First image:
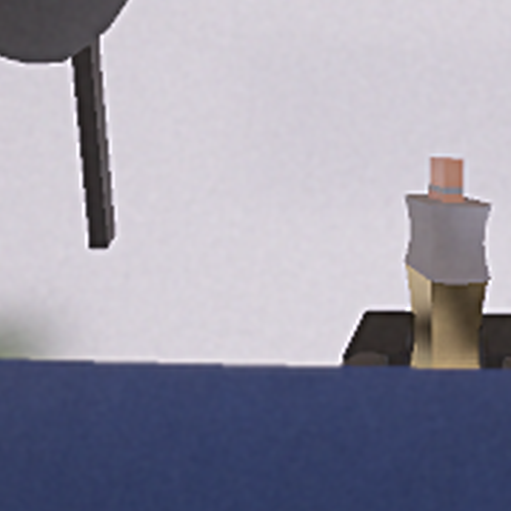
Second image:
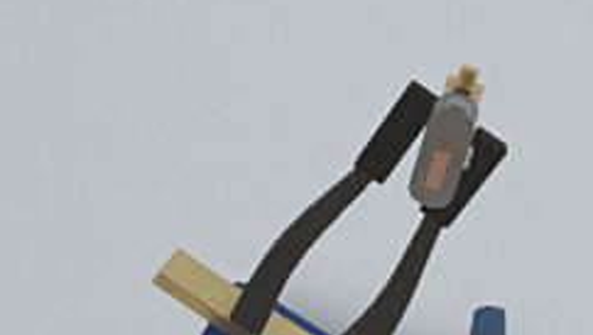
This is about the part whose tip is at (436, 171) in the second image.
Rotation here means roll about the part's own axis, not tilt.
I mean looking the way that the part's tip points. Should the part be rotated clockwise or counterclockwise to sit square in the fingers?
counterclockwise

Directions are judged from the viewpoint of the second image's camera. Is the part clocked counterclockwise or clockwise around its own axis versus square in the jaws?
counterclockwise

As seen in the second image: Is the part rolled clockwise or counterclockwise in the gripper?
counterclockwise

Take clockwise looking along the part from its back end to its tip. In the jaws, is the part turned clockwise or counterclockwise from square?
clockwise
